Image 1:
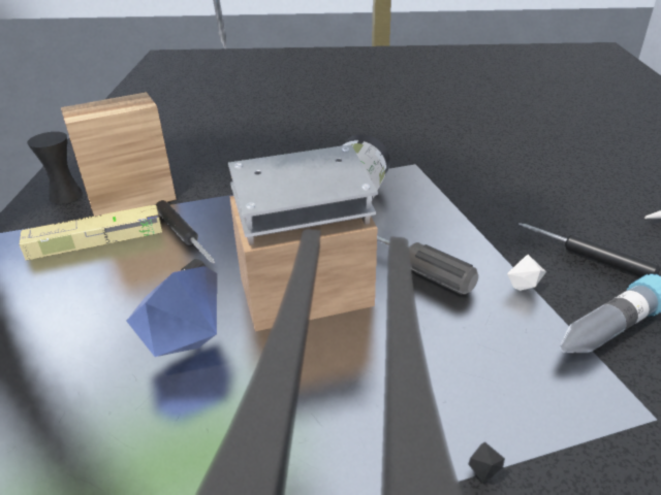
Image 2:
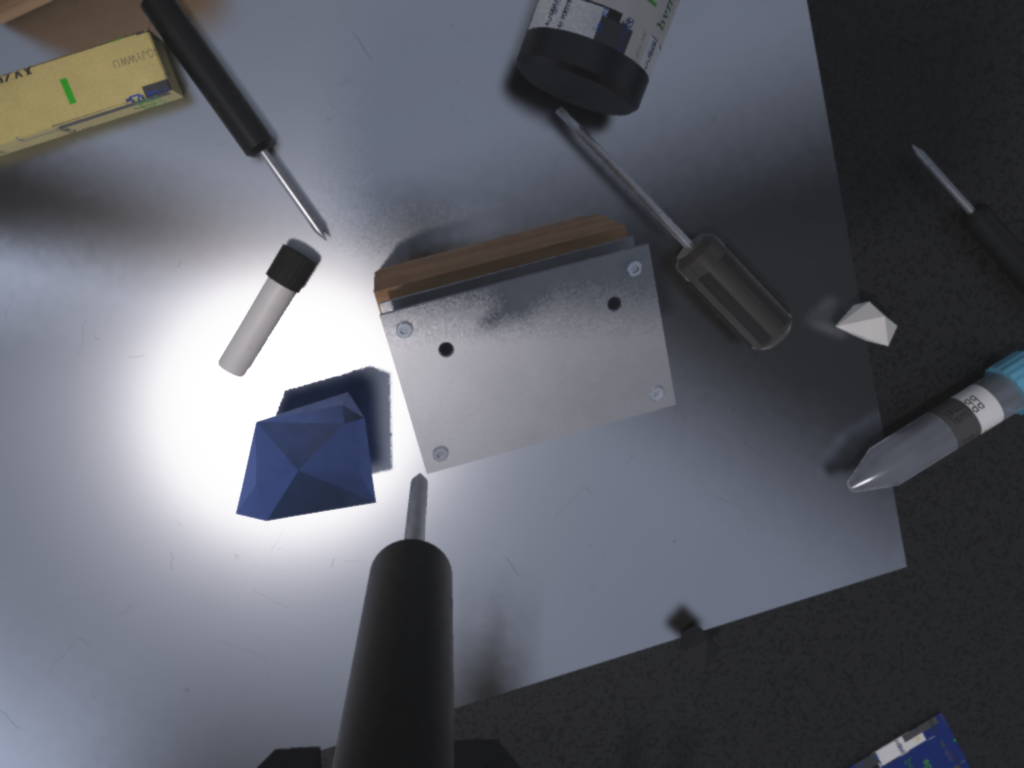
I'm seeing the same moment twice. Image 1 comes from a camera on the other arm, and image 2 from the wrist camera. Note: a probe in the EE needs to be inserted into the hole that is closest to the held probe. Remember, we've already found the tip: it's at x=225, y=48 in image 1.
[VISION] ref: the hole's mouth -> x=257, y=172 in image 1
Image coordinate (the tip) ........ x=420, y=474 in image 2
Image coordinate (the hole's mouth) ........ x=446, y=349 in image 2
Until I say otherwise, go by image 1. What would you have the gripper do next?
Swing the probe's tail end 3.9° right and 4.1° to the near side, pivoting on its tip. Shift the probe 11.2 mm right and 1.2 mm to the far side. Then guide it straight in.
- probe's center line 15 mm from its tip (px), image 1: x=219, y=17
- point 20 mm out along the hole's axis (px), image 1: x=255, y=143
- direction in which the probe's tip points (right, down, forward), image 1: [0.06, 0.76, 0.65]
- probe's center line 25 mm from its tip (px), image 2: x=415, y=529
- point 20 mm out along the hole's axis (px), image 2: x=452, y=370
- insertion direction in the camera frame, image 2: [-0.15, -0.32, 0.93]
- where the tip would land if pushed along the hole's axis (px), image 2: x=407, y=359
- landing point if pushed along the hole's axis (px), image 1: x=238, y=175
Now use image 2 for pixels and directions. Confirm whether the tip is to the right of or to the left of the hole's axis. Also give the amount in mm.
left, 11.2 mm
